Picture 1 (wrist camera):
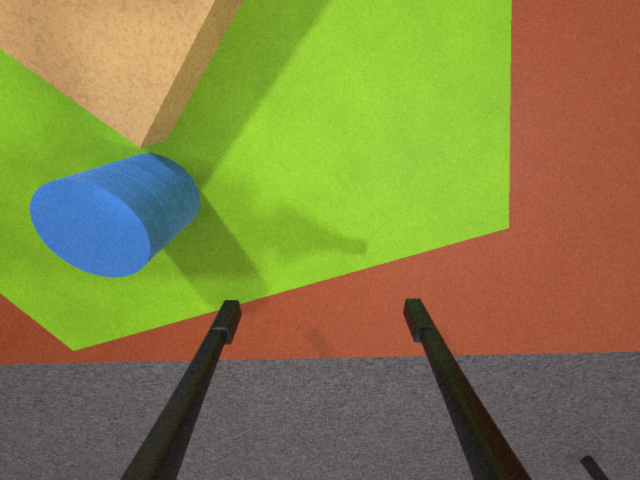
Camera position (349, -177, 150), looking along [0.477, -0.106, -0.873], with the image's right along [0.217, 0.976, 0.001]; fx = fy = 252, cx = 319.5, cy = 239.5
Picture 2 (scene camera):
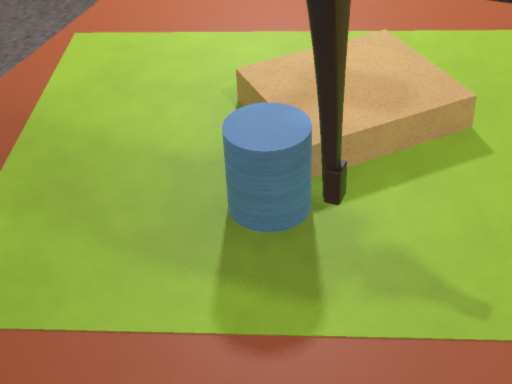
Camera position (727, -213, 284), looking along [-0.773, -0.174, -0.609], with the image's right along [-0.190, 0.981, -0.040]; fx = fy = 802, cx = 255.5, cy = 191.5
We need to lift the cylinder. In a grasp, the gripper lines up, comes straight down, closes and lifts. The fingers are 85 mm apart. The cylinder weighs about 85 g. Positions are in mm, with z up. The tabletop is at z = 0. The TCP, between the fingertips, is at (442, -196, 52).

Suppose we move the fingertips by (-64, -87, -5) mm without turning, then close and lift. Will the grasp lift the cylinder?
Yes

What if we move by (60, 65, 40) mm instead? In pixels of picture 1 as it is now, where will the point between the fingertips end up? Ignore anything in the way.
(484, 438)

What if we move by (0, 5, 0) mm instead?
(331, 305)

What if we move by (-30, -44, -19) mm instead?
(232, 255)
